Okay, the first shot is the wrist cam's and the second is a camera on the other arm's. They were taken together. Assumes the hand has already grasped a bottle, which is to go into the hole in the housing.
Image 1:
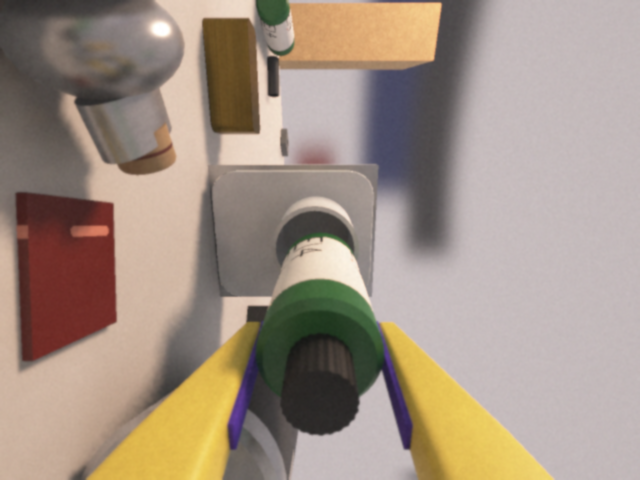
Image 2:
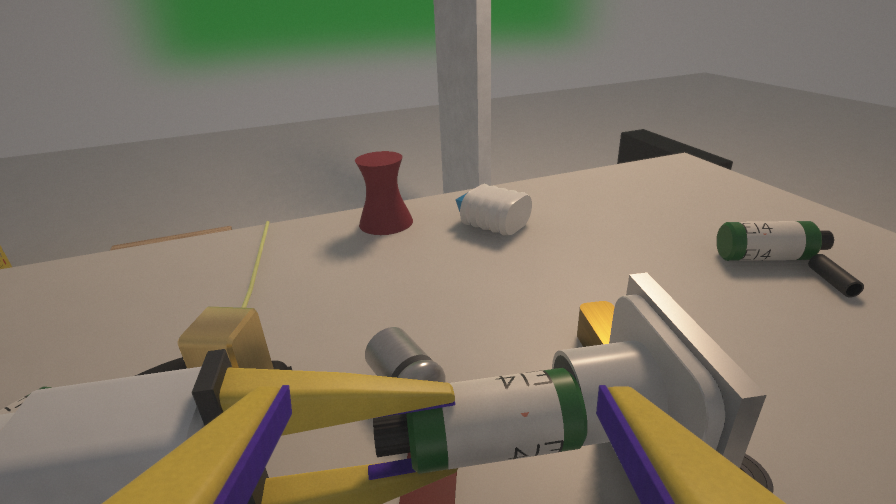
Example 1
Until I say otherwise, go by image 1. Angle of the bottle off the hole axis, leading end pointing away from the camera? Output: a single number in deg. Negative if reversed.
0
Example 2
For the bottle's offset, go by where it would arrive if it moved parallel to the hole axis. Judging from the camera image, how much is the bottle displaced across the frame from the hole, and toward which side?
2.2 mm toward the right
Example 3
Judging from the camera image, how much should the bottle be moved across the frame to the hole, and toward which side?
2.2 mm toward the left
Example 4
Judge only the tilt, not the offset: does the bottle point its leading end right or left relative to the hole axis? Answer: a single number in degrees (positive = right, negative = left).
0
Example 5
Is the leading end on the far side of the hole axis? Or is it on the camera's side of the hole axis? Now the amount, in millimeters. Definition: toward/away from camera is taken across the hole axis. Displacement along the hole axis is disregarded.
far side, 6.9 mm
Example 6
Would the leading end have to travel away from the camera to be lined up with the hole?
no
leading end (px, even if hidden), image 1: (320, 265)
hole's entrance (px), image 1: (315, 249)
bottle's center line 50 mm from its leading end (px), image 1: (320, 331)
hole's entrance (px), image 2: (567, 397)
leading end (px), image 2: (573, 406)
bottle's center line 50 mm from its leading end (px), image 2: (442, 425)
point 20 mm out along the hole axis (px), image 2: (517, 404)
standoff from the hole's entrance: 0.1 mm
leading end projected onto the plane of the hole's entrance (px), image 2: (574, 406)
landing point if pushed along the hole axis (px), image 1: (320, 265)
